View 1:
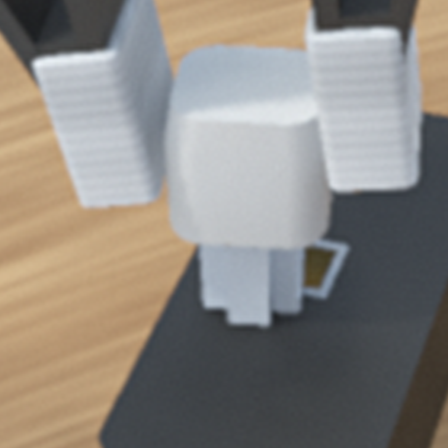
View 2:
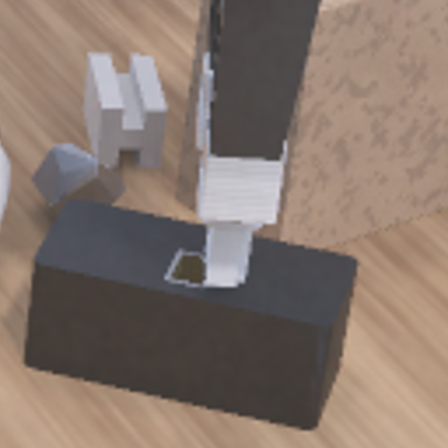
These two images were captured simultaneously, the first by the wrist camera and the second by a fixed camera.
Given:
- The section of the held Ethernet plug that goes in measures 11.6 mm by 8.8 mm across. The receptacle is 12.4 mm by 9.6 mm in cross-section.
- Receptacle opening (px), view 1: (284, 261)
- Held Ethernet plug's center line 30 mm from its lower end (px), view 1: (250, 106)
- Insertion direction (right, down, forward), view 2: [-0.05, 0.85, 0.52]
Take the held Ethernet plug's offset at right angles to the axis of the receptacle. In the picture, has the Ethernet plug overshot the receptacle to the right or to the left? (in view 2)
It has overshot to the right.
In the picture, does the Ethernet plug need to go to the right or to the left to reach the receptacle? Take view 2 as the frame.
It needs to go to the left.
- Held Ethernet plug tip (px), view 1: (254, 290)
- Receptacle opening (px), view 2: (192, 269)
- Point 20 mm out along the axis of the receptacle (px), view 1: (271, 142)
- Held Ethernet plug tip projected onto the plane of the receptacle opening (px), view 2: (218, 278)
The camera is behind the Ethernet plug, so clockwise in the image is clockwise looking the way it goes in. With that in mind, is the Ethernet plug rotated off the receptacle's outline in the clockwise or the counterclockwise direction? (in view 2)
It's rotated off in the counterclockwise direction.
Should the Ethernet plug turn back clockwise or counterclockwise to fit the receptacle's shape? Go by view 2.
clockwise
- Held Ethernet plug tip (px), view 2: (218, 276)
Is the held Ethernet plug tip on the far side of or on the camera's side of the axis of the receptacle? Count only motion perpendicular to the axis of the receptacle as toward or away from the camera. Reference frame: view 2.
Camera's side
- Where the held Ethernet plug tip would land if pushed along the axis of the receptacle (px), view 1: (254, 294)
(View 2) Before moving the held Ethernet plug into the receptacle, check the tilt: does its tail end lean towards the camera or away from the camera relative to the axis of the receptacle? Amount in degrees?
Away, 5 degrees
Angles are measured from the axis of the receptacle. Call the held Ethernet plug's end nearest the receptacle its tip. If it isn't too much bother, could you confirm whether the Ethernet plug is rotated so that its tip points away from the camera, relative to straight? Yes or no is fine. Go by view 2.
No
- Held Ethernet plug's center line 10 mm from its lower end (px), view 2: (225, 234)
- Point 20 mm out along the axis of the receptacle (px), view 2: (203, 189)
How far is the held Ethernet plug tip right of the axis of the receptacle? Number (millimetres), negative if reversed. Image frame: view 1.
-4.2
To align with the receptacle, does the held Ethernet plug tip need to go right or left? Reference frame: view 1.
Right
